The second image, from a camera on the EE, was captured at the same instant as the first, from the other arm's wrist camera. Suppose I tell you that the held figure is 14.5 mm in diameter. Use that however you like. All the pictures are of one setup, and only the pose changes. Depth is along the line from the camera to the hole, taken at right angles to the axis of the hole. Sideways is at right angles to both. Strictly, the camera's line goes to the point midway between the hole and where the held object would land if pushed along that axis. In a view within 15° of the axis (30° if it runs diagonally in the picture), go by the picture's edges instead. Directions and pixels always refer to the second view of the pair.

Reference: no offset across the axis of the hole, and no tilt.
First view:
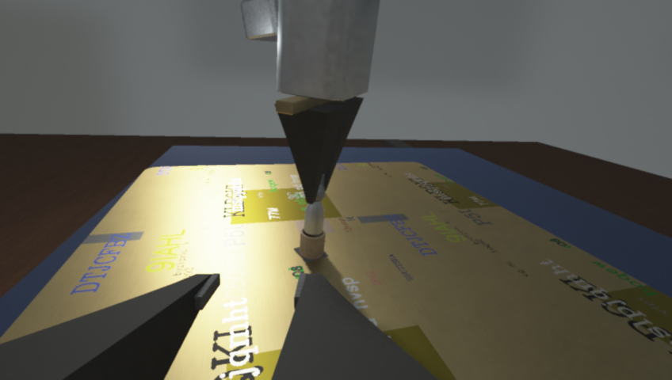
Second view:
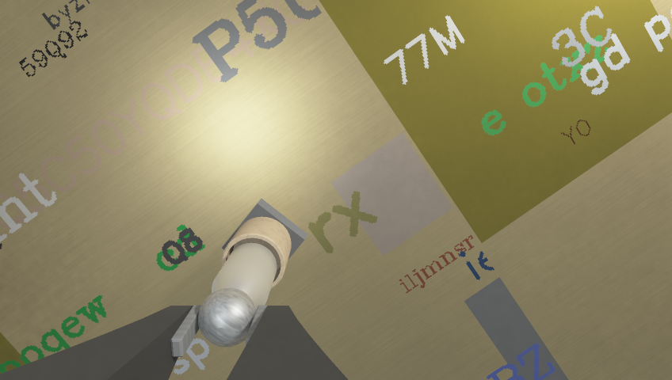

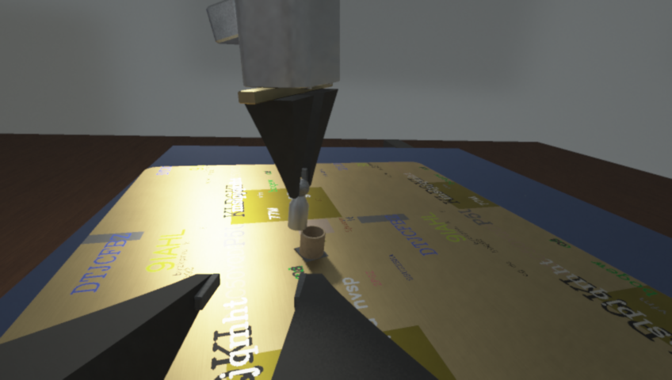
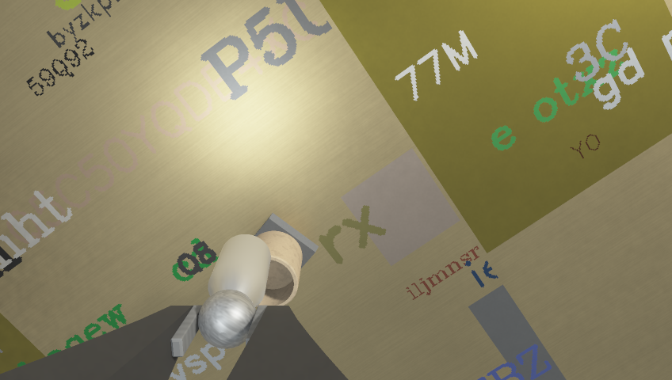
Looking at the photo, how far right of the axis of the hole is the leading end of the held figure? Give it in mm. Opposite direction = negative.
-8.6
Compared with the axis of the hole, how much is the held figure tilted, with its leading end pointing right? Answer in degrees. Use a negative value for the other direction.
-3
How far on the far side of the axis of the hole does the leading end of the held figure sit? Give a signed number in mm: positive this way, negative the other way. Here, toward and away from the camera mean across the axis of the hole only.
-8.8
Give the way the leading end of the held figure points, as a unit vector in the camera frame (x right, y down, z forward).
[-0.05, -0.31, 0.95]

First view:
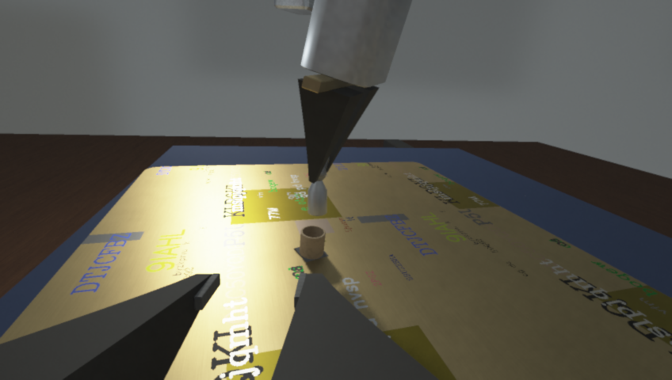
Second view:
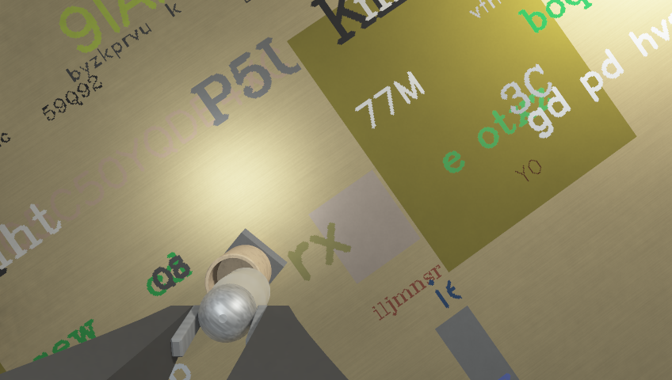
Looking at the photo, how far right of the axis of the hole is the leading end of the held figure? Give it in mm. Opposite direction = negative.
+6.8
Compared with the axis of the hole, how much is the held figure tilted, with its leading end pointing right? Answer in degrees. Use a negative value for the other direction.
-5
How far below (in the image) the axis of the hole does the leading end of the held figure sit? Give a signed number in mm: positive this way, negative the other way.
-0.5
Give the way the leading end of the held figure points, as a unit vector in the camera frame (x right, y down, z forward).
[-0.07, 0.07, 1.00]

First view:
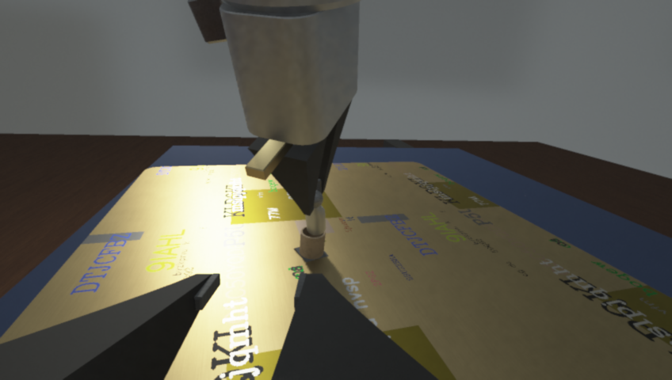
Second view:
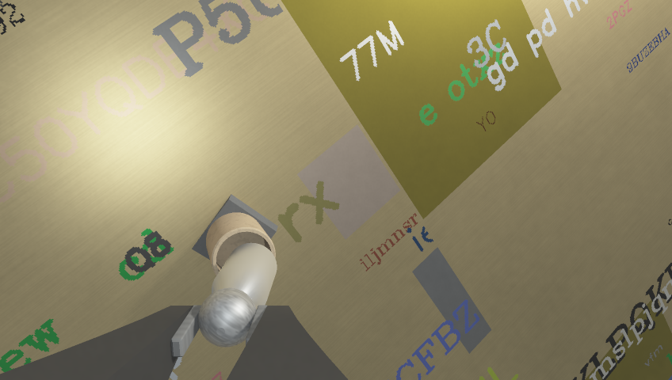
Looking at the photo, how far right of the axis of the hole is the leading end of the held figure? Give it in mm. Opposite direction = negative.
+1.0
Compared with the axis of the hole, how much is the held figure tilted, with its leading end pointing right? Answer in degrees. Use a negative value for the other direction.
+19
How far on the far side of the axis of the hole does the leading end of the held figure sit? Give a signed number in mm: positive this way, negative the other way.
+2.3
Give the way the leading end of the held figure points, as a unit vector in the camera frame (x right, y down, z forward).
[0.00, -0.21, 0.98]
